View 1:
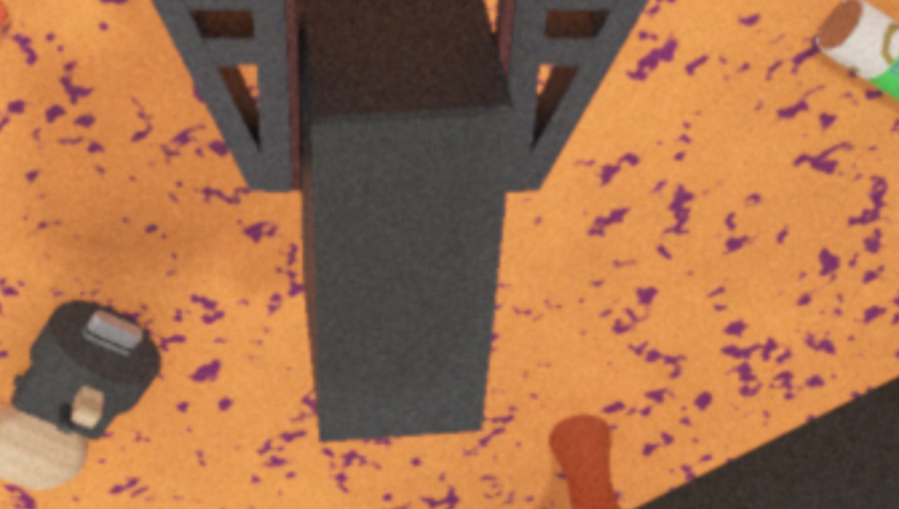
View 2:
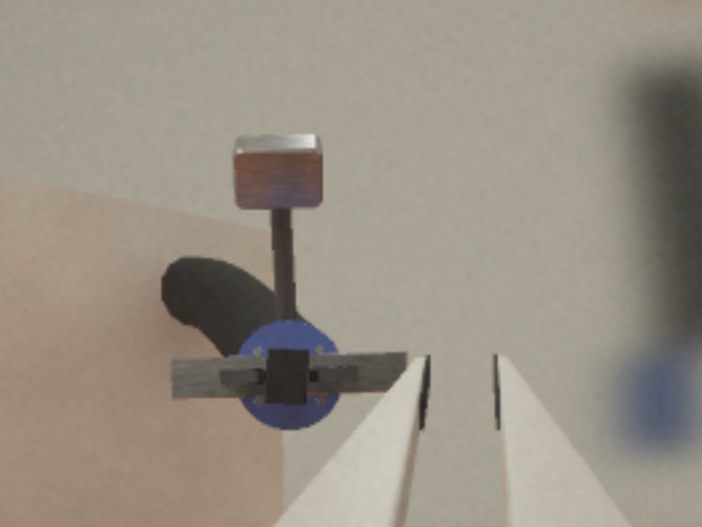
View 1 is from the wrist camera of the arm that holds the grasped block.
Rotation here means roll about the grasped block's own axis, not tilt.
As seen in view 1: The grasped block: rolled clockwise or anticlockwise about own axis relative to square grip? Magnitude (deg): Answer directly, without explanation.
anticlockwise, 5°
